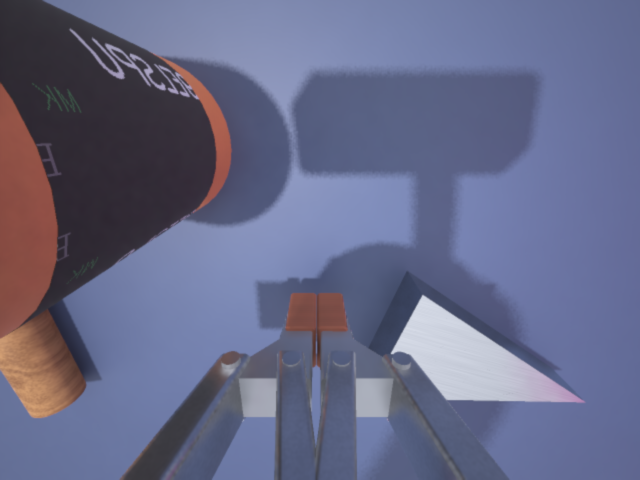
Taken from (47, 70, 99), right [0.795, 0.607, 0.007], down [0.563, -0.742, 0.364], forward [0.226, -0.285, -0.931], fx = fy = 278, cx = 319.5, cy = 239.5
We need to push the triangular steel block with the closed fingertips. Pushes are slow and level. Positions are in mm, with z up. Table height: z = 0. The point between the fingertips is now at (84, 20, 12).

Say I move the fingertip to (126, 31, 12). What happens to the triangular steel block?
It slides along with almost no turn.

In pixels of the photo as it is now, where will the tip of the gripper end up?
(418, 345)

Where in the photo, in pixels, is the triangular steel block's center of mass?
(450, 351)

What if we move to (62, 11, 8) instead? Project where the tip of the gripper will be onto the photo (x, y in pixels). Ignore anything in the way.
(255, 290)
